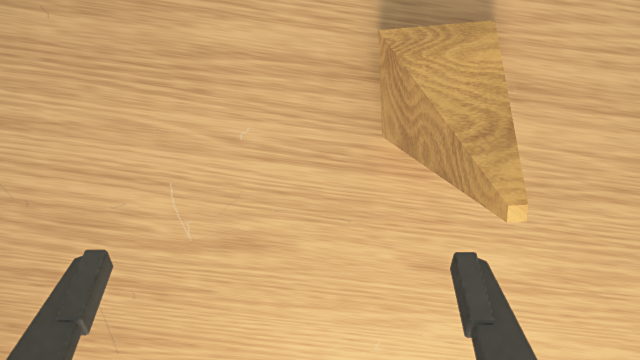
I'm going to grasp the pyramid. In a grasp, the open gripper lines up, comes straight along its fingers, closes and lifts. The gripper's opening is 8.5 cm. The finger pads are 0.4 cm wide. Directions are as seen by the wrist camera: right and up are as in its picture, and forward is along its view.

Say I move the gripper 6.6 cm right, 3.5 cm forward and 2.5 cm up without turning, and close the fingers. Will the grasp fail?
No
